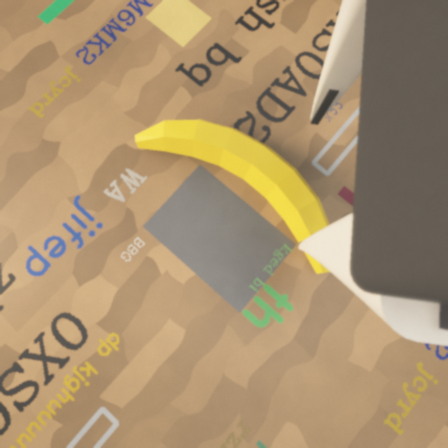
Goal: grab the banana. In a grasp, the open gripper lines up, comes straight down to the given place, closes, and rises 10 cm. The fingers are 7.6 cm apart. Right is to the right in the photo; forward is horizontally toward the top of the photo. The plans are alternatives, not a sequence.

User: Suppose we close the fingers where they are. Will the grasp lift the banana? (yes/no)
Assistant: no

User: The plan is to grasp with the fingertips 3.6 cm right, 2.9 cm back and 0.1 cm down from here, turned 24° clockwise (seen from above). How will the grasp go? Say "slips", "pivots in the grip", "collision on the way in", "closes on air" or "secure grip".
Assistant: closes on air
